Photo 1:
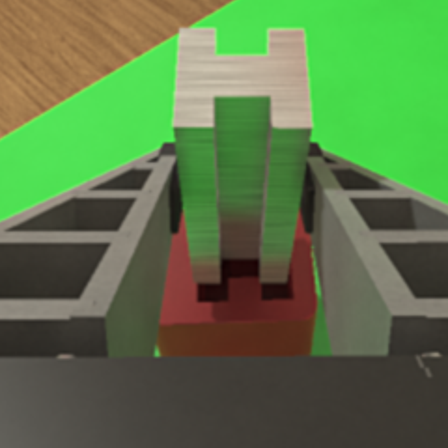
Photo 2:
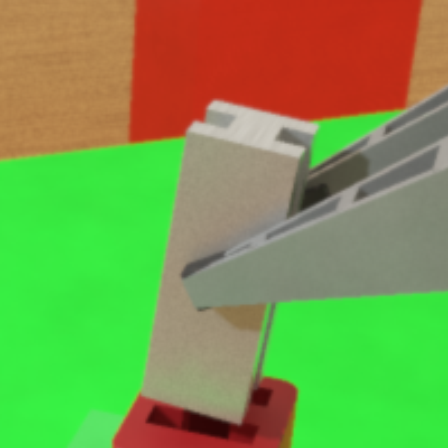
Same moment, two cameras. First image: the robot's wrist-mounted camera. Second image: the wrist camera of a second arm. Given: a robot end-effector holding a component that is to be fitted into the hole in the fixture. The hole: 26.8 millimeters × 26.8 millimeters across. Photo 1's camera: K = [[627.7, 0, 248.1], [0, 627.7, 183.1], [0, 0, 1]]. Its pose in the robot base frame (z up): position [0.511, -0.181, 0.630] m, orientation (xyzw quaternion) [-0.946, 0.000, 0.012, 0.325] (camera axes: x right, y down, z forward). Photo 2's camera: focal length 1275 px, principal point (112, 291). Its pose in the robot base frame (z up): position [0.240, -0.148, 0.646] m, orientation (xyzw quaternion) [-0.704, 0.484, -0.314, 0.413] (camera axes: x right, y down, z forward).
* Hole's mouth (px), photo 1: (244, 258)
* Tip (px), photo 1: (239, 241)
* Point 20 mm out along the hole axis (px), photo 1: (242, 219)
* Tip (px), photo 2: (203, 386)
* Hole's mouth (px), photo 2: (210, 405)
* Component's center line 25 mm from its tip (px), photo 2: (221, 297)
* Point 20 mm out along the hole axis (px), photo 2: (217, 336)
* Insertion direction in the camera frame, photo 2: [-0.04, 0.89, 0.46]
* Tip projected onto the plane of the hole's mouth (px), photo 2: (201, 406)
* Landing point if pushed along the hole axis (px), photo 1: (240, 252)
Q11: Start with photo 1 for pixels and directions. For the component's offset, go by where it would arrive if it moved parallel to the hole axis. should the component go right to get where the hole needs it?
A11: yes
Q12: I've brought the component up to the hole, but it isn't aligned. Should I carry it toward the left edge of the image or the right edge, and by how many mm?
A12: The right edge, 0.9 mm
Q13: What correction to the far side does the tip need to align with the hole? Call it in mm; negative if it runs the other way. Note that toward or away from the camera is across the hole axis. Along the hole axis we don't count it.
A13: -2.2
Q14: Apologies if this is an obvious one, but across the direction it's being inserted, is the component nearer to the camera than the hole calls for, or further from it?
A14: further
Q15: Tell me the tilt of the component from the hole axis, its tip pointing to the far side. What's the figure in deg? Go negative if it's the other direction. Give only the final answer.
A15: 5
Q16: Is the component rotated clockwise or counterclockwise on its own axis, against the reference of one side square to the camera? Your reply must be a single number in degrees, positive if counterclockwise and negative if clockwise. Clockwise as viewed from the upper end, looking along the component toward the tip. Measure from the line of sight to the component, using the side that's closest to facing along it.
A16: 1
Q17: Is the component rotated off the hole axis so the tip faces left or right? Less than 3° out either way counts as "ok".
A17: ok
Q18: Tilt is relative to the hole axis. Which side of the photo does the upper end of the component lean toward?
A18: The right.
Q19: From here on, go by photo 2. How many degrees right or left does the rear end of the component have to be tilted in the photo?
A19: 5° left.
